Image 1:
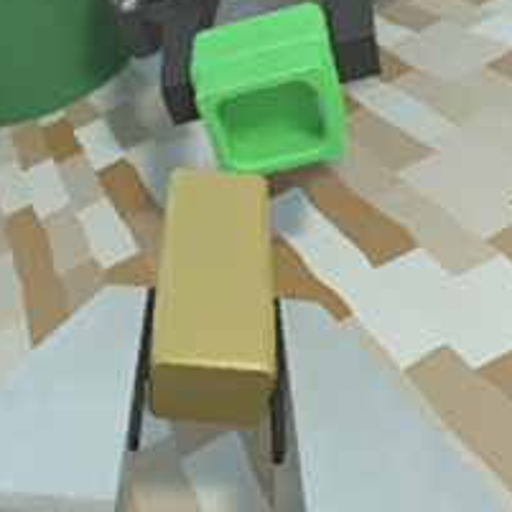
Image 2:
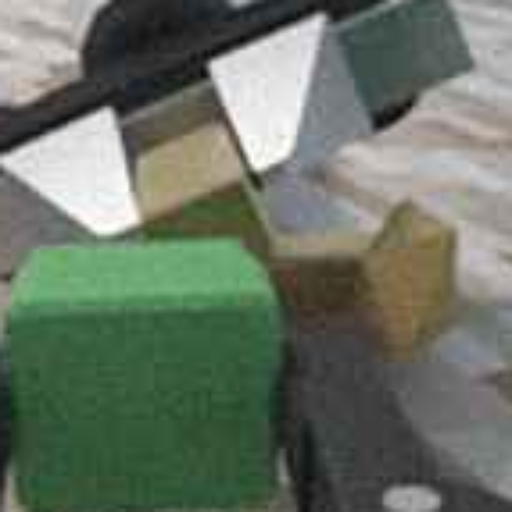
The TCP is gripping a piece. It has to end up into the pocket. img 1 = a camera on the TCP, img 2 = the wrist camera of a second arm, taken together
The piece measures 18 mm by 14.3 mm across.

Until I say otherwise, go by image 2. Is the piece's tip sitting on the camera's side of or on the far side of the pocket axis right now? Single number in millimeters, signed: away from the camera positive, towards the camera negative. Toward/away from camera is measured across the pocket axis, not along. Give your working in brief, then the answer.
Image 2: leading end at (208, 240), pocket at (140, 329)
Image 1: leading end at (215, 199), pocket at (271, 126)
Let g be the gap along the axis, d the offset away from image 2's camera, and s the offset to the right in image 2
s ≈ 10.6 mm
In image 2 it looks 12.6 mm out along the axis: 0.35 g - 0.93 d + 0.09 s = 12.6
In image 1 it looks 12.8 mm out along the axis: 0.55 g + 0.83 d + 0.1 s = 12.8
Solving: g = 25.7 mm, d = -2.9 mm
So: -2.9
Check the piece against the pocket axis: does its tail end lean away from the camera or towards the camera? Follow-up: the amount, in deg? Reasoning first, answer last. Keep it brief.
Leading end at (208, 240)
30 mm back along its center line: (197, 193)
If it were straight, that would be at (197, 190)
The difference has a component of 3.2 px away from the camera
At about 5.73 px/mm, that's 3.2 / 5.73 = 0.6 mm
Its tail end leans asin(0.6 / 30) = 1° that way, so its leading end points towards the camera
So: Away, 1 degree
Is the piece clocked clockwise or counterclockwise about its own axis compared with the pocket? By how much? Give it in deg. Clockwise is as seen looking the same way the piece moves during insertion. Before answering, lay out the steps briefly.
Across its leading end, its midline runs from (156, 262) to (260, 217)
Matched to the pocket, that would run from (151, 242) to (265, 238)
So it's rolled about 23° clockwise
So: Clockwise, 23 degrees
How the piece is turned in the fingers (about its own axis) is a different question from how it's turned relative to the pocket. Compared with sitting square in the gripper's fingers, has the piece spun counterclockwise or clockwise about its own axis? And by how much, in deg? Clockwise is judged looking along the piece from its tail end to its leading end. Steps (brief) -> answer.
Across its leading end, its midline runs from (156, 262) to (260, 217)
Square in the fingers, that would run from (156, 262) to (260, 217)
So it's rolled about 0°
So: 0 degrees
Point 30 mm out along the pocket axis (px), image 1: (276, 217)
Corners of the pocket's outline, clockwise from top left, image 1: (212, 105), (310, 81), (329, 147), (235, 169)
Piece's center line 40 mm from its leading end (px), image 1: (210, 370)
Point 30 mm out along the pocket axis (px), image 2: (138, 259)
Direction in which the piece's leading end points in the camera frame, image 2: [0.00, 0.34, -0.94]
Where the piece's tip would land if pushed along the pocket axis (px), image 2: (221, 297)
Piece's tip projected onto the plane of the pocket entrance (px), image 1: (218, 123)
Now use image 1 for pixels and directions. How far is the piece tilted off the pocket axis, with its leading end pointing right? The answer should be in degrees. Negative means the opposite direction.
0
